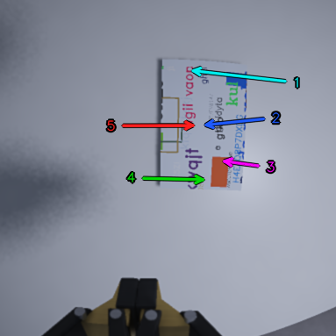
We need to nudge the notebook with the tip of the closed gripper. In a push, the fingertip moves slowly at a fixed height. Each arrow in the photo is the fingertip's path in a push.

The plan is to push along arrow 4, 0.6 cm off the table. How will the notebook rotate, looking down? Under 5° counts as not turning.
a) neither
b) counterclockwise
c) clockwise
b
